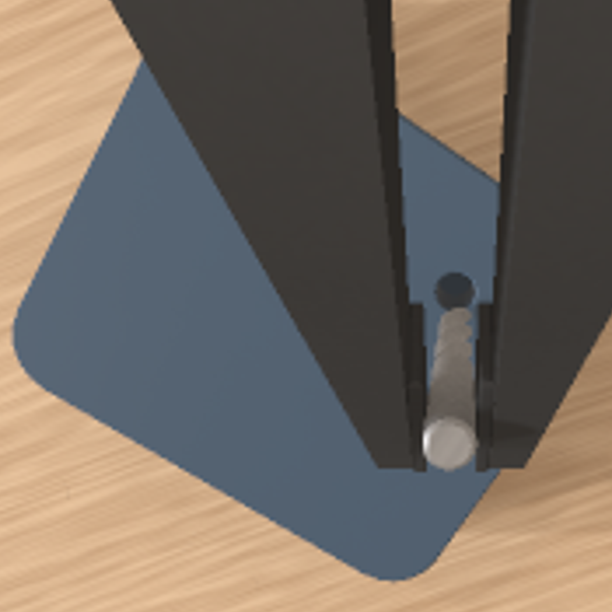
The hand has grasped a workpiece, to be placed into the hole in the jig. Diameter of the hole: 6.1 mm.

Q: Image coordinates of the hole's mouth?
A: [455, 292]

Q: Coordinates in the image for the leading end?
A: [455, 317]

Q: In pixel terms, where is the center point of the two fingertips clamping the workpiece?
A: [451, 435]

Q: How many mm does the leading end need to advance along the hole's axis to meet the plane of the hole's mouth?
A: Unclear when looking along the axis: roughly 0 to 14 mm. A side view would help.

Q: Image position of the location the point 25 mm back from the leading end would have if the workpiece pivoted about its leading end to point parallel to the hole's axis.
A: [456, 354]

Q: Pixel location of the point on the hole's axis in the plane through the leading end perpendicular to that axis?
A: [455, 295]

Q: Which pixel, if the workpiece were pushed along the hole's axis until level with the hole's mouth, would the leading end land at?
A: [455, 315]

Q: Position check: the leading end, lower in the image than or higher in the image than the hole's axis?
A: Lower

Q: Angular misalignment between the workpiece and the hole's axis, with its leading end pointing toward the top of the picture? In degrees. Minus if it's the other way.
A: -1
